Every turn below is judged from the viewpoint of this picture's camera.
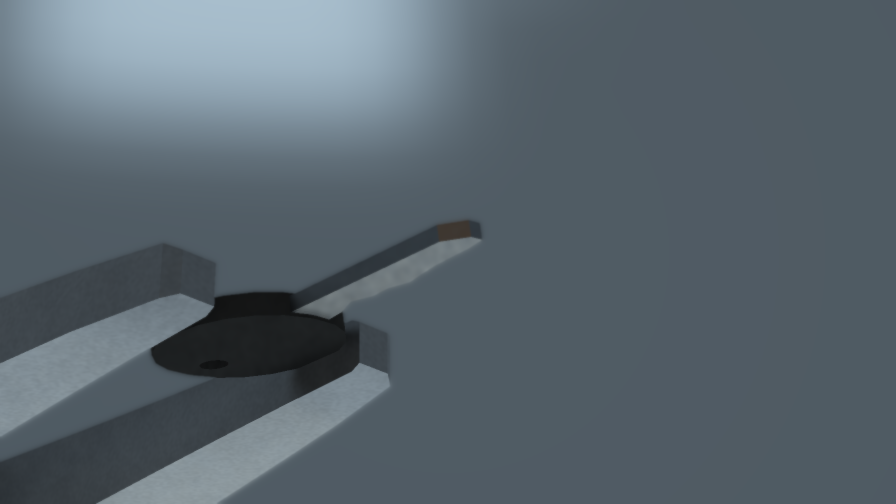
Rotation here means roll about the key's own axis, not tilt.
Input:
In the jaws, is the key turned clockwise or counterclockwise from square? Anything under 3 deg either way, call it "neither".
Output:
Counterclockwise
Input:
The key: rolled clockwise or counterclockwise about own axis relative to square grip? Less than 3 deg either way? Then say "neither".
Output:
Counterclockwise
